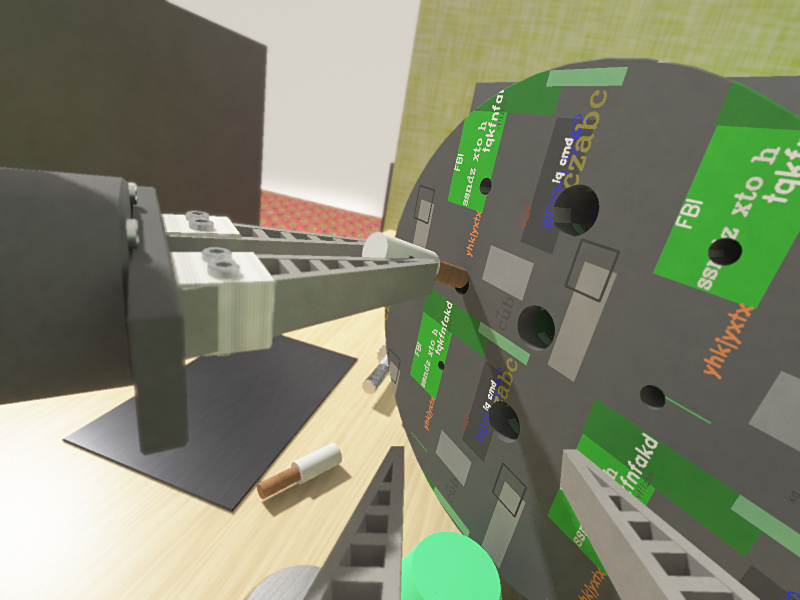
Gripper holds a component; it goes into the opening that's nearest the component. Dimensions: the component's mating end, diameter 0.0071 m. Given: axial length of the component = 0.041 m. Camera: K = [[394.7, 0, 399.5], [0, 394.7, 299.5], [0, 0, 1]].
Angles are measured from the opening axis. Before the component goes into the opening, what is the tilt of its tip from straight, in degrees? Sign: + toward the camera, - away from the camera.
-12°

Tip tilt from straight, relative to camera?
12° away from the camera.

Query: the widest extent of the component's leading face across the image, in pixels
20 px

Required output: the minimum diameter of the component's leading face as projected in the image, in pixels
16 px

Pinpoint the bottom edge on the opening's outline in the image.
[461, 294]

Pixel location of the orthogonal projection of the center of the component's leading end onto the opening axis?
[458, 284]

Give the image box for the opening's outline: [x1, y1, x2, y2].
[454, 273, 468, 294]

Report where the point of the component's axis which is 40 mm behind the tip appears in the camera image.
[376, 251]

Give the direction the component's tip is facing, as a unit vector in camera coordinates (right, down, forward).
[0.71, 0.16, 0.69]

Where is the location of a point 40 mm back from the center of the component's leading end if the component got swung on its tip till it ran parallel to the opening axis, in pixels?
[359, 282]

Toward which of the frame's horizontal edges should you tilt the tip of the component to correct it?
Toward the top edge

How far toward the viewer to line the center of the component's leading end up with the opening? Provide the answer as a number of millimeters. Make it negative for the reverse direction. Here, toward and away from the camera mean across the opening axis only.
-1.0

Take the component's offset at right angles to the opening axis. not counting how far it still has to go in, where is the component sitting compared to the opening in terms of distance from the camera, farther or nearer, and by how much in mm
nearer, 1.0 mm

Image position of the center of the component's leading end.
[460, 278]

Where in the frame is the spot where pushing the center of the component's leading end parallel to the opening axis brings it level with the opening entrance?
[463, 278]
